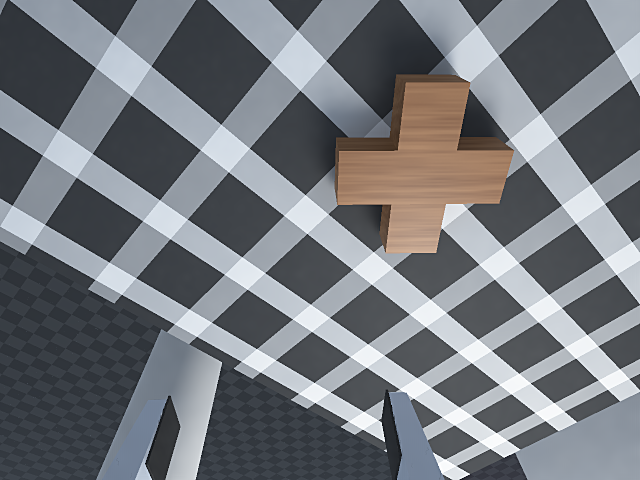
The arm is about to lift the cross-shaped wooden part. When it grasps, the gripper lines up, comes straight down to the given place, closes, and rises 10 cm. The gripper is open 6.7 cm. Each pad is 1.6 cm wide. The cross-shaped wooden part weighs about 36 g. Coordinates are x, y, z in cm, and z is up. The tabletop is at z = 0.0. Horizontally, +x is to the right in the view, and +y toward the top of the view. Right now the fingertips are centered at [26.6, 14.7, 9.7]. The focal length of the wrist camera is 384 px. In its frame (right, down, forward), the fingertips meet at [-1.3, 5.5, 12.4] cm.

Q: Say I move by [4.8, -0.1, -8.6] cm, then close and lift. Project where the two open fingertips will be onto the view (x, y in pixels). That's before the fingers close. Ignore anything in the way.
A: [317, 257] and [446, 255]

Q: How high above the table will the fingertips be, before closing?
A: 1.1 cm

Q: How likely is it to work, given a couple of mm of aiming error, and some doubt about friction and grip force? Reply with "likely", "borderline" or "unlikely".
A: unlikely

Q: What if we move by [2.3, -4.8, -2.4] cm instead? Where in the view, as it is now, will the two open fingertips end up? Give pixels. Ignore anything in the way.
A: [265, 426] and [415, 421]

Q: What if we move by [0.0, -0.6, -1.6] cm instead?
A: [191, 381] and [374, 376]

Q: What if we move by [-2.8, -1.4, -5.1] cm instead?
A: [150, 330] and [299, 327]

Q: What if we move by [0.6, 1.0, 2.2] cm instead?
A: [167, 463] and [422, 454]
